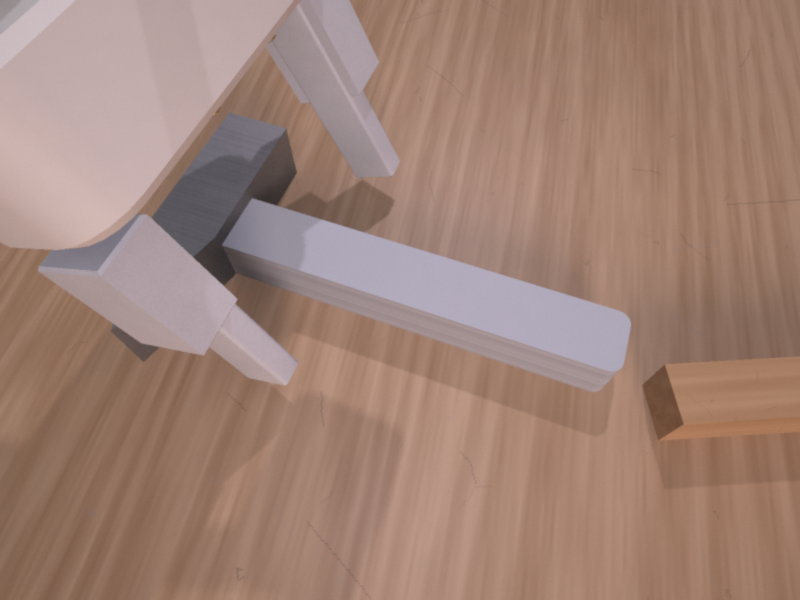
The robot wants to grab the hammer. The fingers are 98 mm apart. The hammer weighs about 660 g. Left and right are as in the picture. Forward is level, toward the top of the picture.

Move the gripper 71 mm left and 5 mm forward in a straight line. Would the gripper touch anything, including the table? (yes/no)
yes
